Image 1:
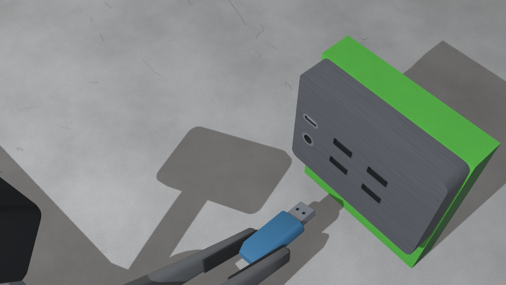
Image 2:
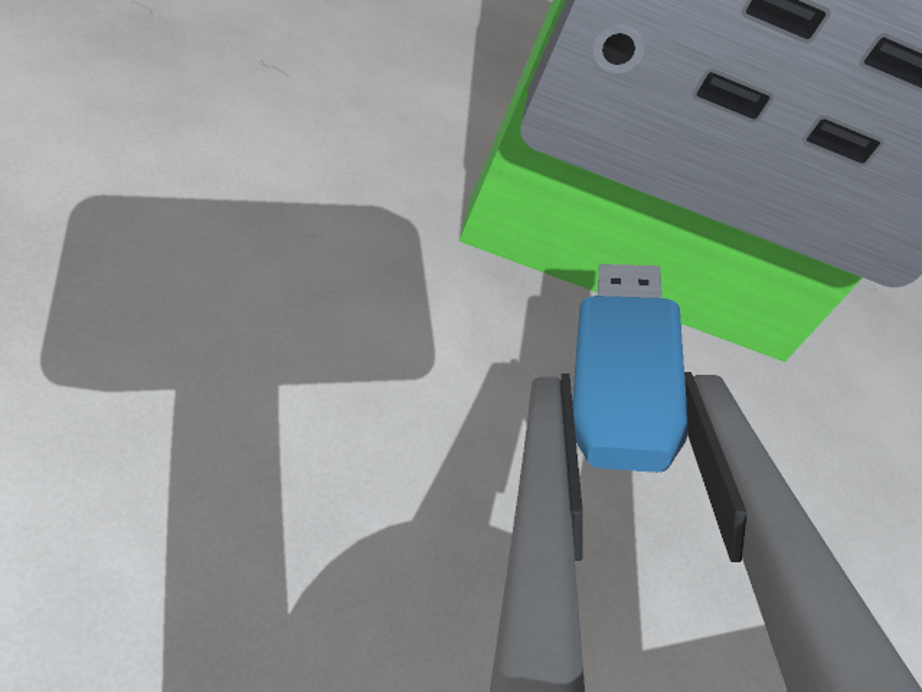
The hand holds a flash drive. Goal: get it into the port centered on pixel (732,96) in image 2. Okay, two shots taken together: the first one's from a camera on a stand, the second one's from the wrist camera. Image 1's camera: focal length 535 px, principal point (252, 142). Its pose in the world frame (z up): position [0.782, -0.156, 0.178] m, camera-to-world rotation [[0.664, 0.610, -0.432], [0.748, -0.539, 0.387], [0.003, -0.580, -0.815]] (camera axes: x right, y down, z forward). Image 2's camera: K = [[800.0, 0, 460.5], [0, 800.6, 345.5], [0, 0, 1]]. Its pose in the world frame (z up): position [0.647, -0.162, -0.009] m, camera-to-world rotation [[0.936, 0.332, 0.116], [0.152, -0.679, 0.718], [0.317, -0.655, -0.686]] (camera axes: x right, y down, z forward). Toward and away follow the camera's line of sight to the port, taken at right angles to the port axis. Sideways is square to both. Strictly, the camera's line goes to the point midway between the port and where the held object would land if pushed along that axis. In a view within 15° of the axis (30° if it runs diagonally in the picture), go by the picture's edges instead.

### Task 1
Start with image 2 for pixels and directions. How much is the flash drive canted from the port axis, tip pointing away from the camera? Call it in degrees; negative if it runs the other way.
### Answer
0
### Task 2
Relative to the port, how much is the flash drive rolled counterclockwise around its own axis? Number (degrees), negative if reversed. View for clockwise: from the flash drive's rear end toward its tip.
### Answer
23
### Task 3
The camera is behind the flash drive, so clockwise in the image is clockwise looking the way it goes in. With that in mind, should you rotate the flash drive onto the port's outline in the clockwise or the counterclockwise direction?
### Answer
Rotate it in the clockwise direction.
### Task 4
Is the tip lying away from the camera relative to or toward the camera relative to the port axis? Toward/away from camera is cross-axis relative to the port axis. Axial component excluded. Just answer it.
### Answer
Away
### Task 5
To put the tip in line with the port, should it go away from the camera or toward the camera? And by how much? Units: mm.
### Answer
27.0 mm toward
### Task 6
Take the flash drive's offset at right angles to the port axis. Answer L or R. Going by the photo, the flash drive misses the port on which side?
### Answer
L
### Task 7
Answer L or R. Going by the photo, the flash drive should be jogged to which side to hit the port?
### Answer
R
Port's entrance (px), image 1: (338, 165)
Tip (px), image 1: (308, 208)
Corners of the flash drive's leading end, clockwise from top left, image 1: (300, 201), (314, 209), (316, 215), (302, 206)
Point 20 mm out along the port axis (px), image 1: (312, 186)
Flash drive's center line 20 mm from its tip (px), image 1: (283, 228)
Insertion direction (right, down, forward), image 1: [0.75, -0.54, 0.39]
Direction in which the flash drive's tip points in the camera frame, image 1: [0.75, -0.54, 0.39]
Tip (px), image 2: (628, 273)
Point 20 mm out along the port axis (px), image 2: (743, 150)
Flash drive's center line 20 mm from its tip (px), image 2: (628, 340)
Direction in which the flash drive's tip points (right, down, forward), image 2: [0.15, -0.68, 0.72]
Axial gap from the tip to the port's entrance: 14.9 mm
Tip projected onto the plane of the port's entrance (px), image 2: (629, 230)
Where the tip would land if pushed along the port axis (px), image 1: (326, 193)
